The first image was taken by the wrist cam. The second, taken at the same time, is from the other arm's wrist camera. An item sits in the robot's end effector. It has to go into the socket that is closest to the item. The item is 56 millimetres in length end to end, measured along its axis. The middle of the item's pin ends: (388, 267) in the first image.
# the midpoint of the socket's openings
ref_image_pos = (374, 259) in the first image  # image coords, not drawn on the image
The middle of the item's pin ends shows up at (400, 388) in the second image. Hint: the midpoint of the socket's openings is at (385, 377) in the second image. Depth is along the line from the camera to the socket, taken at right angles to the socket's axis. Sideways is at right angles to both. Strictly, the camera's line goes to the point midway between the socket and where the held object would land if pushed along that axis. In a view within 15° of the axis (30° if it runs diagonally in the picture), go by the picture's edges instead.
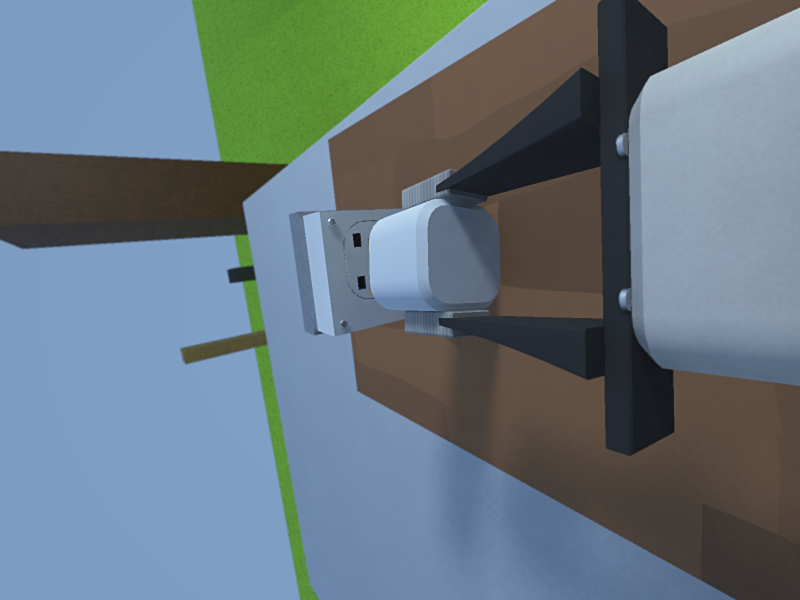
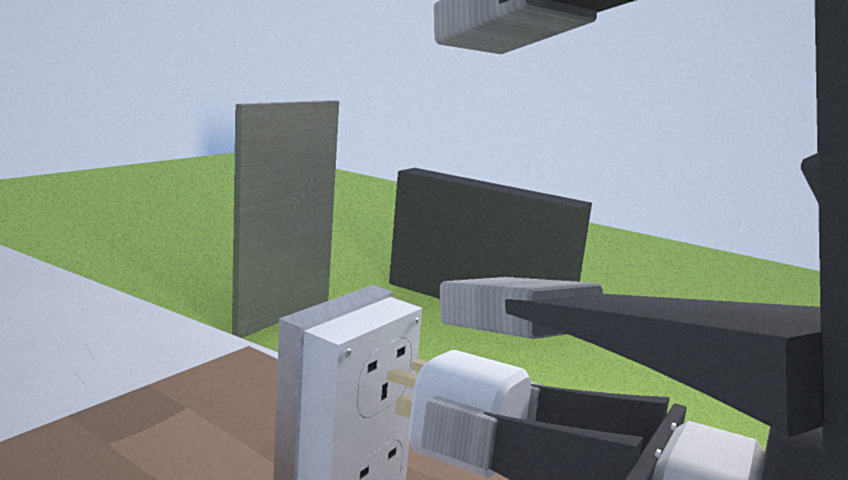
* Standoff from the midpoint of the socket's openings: 12 mm
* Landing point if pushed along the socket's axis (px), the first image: (375, 267)
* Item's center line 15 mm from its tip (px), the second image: (428, 397)
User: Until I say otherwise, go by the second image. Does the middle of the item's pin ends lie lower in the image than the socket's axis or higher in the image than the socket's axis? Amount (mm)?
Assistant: Lower, 2 mm
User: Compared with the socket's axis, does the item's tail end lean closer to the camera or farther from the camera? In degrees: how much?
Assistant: Farther, 3 degrees
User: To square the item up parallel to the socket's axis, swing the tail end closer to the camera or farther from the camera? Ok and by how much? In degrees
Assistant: Closer, 3 degrees
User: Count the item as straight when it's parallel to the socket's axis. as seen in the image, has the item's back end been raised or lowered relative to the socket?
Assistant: it's been raised.
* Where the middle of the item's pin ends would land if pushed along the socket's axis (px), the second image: (380, 380)
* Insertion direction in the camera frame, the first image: [-0.60, -0.08, 0.80]
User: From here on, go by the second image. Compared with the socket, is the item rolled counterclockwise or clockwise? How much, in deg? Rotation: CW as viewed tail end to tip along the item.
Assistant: Clockwise, 9 degrees
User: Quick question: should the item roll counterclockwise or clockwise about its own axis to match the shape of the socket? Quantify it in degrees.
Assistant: Counterclockwise, 9 degrees
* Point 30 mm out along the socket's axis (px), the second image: (437, 399)
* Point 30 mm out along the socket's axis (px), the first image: (409, 259)
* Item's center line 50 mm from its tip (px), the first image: (455, 257)
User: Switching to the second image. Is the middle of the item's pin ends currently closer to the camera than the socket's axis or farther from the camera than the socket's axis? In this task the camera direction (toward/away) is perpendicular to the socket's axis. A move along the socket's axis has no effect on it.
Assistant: Closer
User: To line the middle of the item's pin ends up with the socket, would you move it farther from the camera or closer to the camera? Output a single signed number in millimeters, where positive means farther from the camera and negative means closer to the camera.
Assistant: 3
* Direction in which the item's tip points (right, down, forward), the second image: [-0.87, -0.17, 0.46]
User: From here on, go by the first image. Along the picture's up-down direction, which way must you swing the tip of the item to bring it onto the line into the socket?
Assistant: Upward
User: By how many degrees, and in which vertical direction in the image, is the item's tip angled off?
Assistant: 5° down
